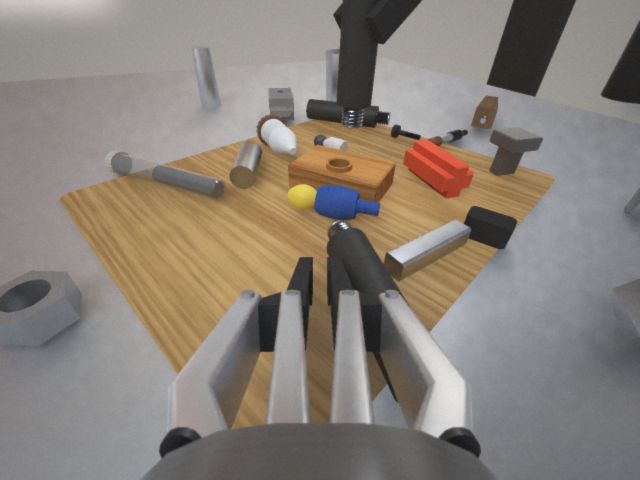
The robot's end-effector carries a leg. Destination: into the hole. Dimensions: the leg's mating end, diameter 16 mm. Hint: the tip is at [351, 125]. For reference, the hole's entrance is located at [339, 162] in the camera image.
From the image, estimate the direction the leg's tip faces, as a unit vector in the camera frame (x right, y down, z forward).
[-0.03, 0.78, 0.63]

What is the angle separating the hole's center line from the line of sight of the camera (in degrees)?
65.7°

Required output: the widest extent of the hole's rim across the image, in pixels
21 px

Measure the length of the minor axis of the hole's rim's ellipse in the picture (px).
9 px

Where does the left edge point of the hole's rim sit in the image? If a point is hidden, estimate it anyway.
[329, 161]

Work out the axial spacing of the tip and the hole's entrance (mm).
27.3 mm

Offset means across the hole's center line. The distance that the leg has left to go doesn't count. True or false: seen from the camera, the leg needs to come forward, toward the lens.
True

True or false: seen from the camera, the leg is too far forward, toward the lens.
False

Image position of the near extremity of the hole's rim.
[339, 166]

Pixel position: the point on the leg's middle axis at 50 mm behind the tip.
[358, 48]

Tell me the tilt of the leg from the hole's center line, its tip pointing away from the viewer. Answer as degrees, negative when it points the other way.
0.5

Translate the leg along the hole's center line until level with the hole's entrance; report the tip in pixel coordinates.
[348, 159]
